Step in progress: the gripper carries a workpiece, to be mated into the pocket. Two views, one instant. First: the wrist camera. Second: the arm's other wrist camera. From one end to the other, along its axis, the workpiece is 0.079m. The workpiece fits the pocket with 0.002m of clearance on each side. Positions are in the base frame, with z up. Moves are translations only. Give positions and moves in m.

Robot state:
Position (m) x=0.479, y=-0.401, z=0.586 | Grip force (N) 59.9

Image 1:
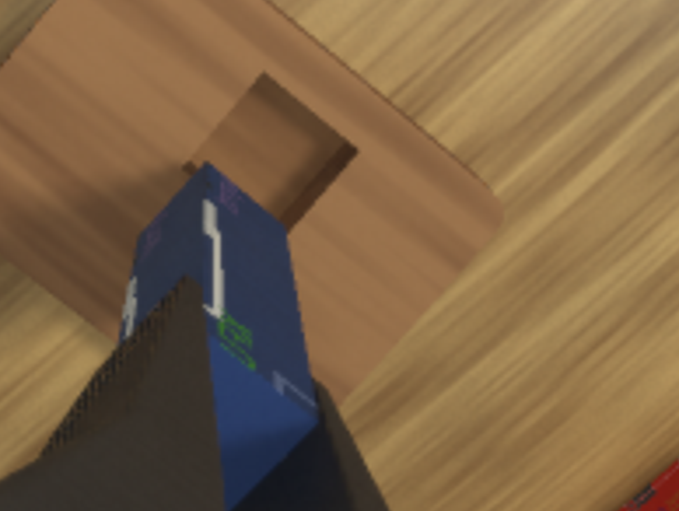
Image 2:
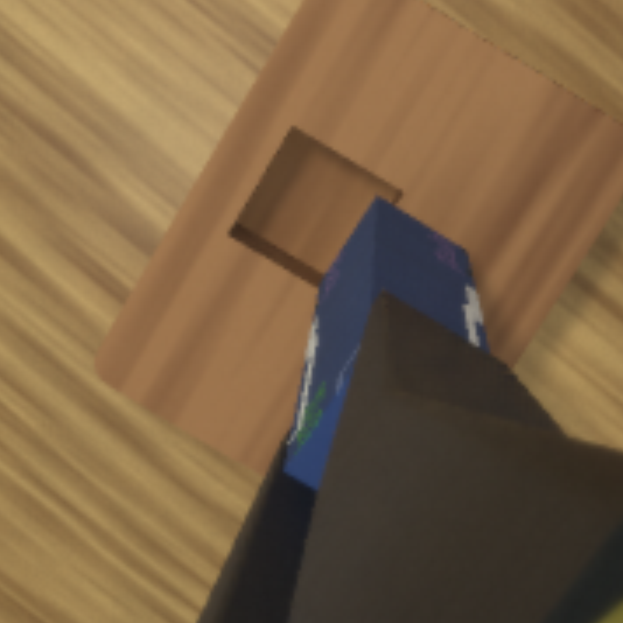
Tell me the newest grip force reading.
59.9 N
